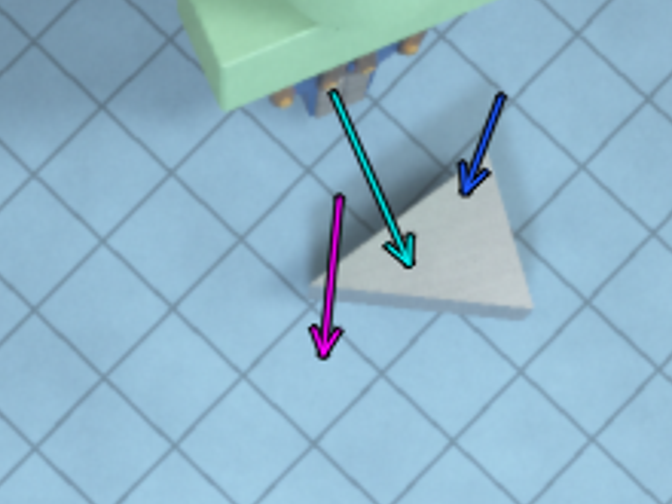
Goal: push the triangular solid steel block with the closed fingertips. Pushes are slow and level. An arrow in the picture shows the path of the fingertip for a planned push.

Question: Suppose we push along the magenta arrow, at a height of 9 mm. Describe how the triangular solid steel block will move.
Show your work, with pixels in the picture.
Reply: The push goes from (339, 197) to (323, 353).
In the picture, it goes mostly down.
The center of mass is at (439, 255).
The push's line passes left of the center of mass.
Pushing down, left of the center of mass, turns it counterclockwise.
Answer: It slides, and turns counterclockwise by about 30° (seen from above).
